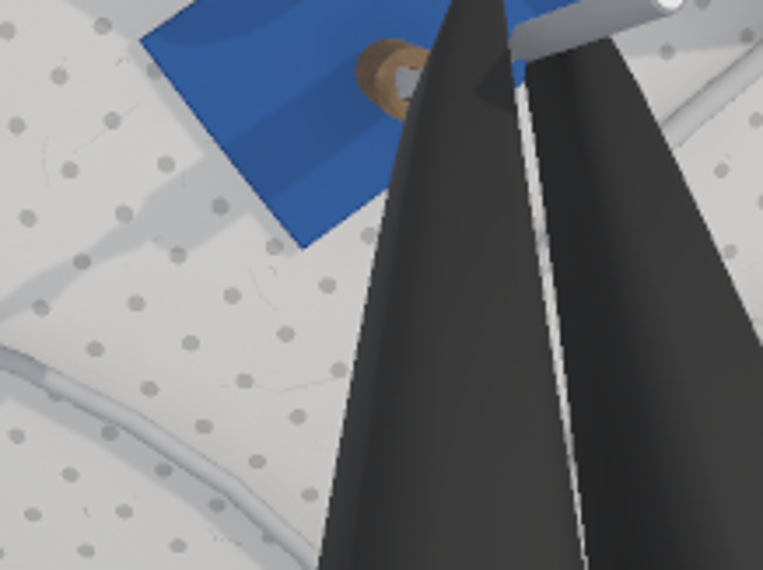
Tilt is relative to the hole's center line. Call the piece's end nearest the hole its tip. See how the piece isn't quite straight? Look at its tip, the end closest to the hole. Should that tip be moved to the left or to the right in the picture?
Right
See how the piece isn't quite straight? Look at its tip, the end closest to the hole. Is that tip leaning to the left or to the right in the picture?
Left
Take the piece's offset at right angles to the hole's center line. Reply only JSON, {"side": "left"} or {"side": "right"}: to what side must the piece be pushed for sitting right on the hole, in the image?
{"side": "right"}
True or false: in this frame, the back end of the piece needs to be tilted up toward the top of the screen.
False
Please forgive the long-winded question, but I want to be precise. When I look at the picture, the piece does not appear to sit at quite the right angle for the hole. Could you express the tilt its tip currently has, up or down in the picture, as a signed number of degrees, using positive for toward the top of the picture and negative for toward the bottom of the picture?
-13°
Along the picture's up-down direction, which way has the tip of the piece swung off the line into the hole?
Downward
